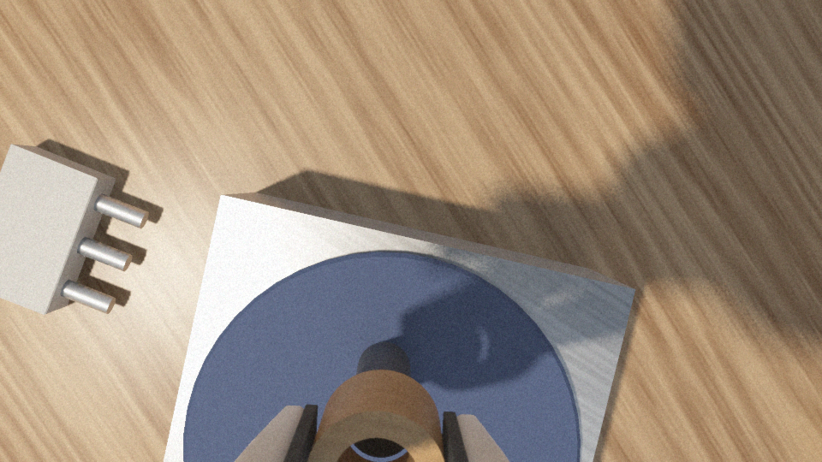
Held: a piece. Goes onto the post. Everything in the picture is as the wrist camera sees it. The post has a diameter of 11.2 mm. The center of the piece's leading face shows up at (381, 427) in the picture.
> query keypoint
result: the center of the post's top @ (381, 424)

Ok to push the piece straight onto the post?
Yes. It's lined up and straight, so guide it straight on.
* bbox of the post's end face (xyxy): [347, 390, 415, 457]
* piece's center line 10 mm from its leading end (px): (378, 450)
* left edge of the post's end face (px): (347, 422)
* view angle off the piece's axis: 20 deg
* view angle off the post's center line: 18 deg
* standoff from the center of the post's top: 1.4 mm
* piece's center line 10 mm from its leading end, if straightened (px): (379, 448)
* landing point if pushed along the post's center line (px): (381, 424)
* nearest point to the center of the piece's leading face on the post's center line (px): (381, 427)
